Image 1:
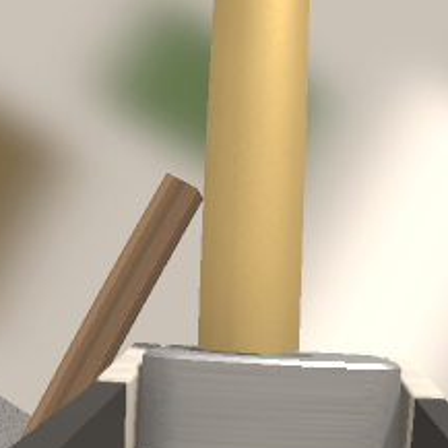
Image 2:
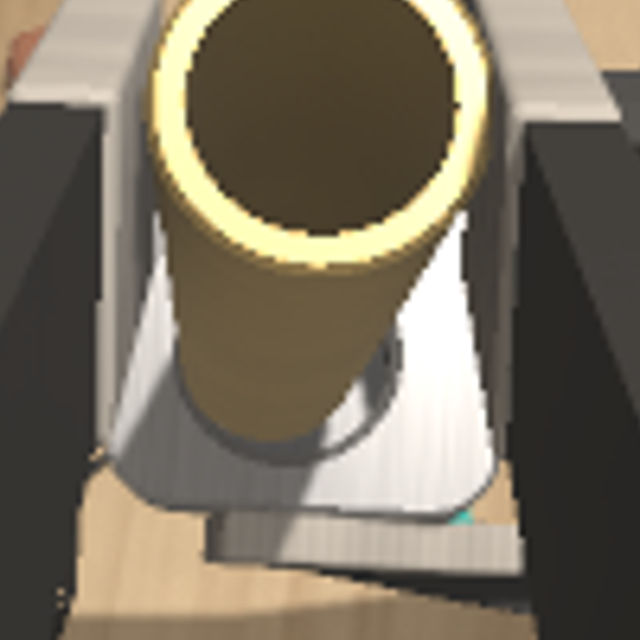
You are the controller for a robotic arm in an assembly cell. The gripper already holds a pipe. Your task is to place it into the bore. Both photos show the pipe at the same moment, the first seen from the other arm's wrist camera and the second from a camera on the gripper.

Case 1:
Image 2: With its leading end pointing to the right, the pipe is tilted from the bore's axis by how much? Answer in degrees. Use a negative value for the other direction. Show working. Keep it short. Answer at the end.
Leading end at (269, 353)
50 mm back along its center line: (282, 292)
If it were straight, that would be at (263, 280)
The difference has a component of 18.9 px to the right
At about 12.33 px/mm, that's 18.9 / 12.33 = 1.5 mm
Its tail end leans asin(1.5 / 50) = 2° that way, so its leading end points to the left
=> -2
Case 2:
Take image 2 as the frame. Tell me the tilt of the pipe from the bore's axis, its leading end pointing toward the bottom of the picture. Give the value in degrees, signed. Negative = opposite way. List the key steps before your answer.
Leading end at (269, 353)
50 mm back along its center line: (282, 292)
If it were straight, that would be at (263, 280)
The difference has a component of 12.5 px toward the bottom of the picture
At about 12.01 px/mm, that's 12.5 / 12.01 = 1.0 mm
Its tail end leans asin(1.0 / 50) = 1° that way, so its leading end points toward the top of the picture
=> -1
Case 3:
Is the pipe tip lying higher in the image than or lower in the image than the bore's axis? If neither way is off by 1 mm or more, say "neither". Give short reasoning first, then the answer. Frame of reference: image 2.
Leading end at (269, 353), bore at (287, 354)
Gap along the axis ≈ 0.5 mm
Pushed straight in, it lands at (269, 354)
Its miss has a component of 0.4 px toward the bottom of the picture
Scale that way ≈ 9.66 px/mm
Offset = 0.4 / 9.66 = 0.0 mm
=> neither
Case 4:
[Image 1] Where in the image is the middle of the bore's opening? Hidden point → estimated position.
(248, 352)
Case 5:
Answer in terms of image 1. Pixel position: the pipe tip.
(248, 349)
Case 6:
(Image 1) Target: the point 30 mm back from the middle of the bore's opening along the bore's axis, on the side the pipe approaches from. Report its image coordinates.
(258, 182)
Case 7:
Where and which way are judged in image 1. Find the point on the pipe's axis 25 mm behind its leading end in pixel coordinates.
(253, 208)
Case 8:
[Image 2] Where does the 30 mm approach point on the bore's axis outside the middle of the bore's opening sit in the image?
(286, 313)
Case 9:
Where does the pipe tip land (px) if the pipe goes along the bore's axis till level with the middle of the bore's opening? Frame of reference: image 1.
(248, 351)
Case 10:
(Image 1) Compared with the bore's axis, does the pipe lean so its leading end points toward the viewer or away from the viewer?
Away
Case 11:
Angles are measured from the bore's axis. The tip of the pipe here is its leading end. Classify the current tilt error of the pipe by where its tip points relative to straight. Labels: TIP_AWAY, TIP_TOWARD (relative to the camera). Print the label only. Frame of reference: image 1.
TIP_AWAY
